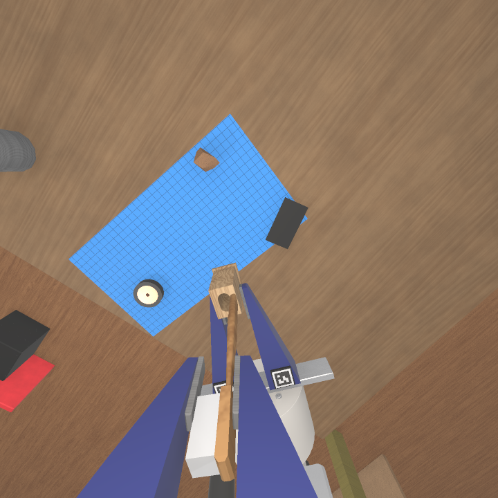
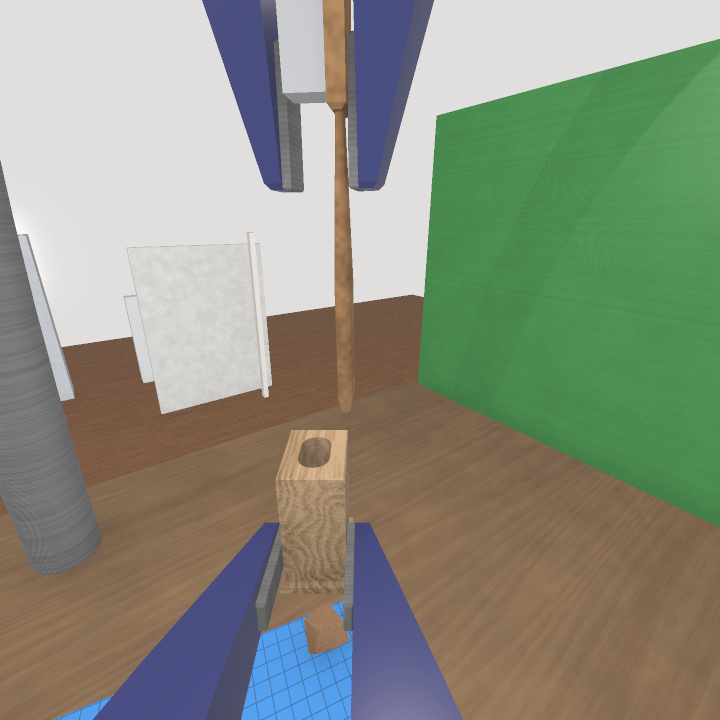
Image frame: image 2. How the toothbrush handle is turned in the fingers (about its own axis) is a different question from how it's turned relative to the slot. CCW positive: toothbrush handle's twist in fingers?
+8°

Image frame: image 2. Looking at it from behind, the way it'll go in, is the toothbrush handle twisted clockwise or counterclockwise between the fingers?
counterclockwise

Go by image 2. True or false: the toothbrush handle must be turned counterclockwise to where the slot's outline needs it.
True

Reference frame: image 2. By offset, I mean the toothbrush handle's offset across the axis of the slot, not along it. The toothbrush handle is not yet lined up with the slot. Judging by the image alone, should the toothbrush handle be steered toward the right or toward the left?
Toward the left

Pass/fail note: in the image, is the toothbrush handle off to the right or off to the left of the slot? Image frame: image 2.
Off to the right

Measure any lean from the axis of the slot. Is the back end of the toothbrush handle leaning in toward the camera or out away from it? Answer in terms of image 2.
toward

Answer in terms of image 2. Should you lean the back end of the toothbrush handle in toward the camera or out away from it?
away

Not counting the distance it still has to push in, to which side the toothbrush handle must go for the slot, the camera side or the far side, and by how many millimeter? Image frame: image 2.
To the camera side, 6.5 mm.
